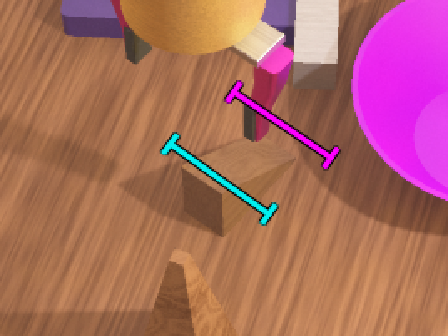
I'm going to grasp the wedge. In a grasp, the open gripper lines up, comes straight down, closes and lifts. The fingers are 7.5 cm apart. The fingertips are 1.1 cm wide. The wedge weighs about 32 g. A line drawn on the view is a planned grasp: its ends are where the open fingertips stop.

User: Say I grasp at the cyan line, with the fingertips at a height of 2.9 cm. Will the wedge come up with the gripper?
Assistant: Yes.
